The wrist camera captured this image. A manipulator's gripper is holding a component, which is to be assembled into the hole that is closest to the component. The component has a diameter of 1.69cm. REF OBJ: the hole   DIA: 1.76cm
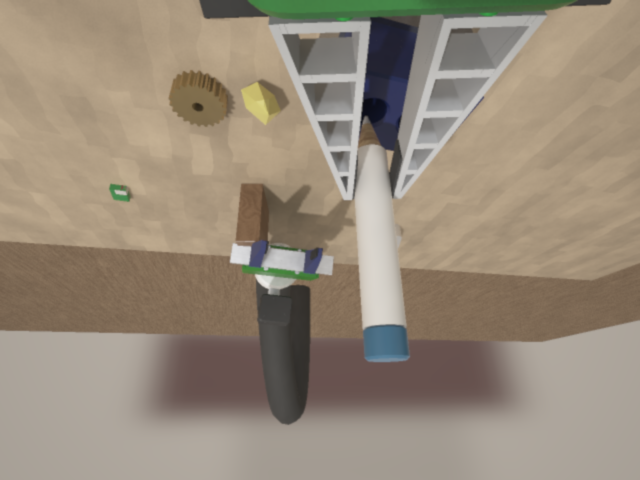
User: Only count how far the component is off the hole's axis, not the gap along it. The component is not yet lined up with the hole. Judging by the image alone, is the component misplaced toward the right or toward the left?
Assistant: Toward the left
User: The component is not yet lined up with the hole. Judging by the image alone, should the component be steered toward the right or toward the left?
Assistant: Toward the right
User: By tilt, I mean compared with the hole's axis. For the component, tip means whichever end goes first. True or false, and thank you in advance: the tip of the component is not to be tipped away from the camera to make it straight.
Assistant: False
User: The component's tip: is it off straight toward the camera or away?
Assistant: Toward, by 1.6°.
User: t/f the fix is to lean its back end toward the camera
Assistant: true
